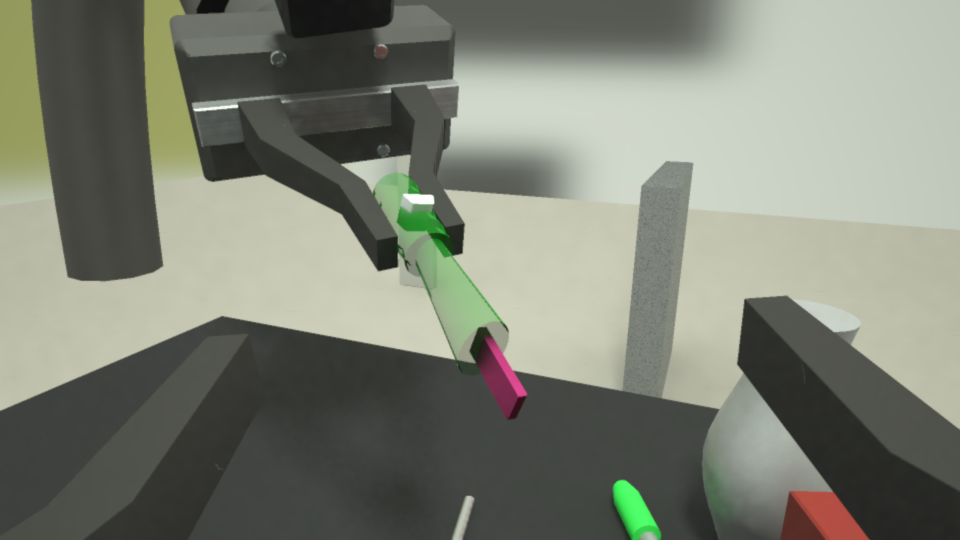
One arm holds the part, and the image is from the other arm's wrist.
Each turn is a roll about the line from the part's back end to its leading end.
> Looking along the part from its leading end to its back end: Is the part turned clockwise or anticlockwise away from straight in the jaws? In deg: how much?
clockwise, 12.4°
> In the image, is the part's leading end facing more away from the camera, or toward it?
toward
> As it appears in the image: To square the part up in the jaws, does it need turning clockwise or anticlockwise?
anticlockwise
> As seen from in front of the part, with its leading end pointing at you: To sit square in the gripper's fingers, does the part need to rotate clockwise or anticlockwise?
anticlockwise
